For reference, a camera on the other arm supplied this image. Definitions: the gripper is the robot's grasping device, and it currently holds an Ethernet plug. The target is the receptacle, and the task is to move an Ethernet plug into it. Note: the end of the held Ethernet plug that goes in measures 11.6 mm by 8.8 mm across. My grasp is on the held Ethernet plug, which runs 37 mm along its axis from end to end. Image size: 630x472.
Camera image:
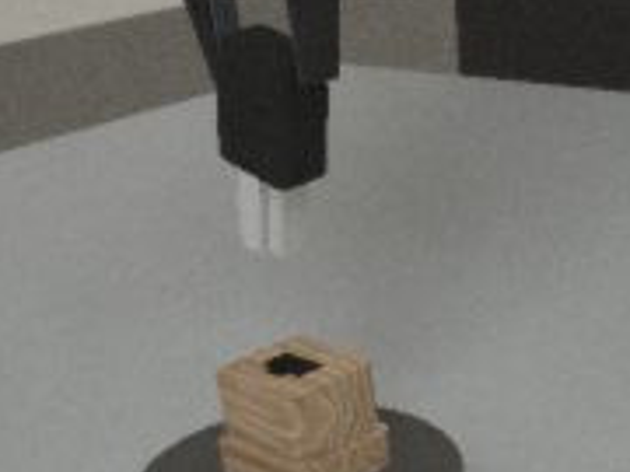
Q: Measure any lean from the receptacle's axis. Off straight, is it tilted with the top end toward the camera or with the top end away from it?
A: Top toward
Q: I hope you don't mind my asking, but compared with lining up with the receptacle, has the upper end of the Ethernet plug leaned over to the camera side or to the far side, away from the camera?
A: Camera side
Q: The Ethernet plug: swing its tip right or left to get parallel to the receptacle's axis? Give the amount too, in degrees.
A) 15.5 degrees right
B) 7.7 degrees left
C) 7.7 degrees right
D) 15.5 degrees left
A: C
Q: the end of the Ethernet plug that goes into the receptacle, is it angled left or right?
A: left
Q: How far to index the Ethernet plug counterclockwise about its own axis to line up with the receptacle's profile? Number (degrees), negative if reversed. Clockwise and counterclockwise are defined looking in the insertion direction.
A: -1.7
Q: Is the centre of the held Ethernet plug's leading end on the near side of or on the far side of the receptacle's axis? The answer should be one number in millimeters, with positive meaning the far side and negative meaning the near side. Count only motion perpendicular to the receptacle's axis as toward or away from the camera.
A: -1.0
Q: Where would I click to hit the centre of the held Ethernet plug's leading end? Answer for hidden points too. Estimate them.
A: [272, 240]
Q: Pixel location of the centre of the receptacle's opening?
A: [292, 364]
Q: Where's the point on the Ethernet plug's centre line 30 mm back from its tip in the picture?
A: [272, 84]
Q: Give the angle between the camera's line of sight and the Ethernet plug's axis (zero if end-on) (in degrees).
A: 60.7 degrees
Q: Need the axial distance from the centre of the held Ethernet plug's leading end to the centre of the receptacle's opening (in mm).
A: 26.0 mm
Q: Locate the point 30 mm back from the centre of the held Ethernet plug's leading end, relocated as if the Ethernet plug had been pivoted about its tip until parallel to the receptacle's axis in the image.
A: [247, 73]
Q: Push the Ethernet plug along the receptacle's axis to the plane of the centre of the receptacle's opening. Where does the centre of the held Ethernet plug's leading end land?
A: [292, 366]
